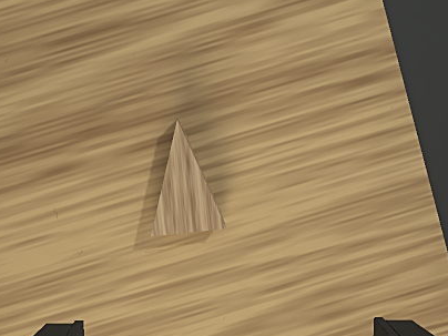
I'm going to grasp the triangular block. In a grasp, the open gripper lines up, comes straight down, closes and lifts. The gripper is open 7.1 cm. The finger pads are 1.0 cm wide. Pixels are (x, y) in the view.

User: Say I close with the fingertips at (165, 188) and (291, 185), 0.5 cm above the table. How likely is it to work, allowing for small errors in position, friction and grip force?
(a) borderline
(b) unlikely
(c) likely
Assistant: a
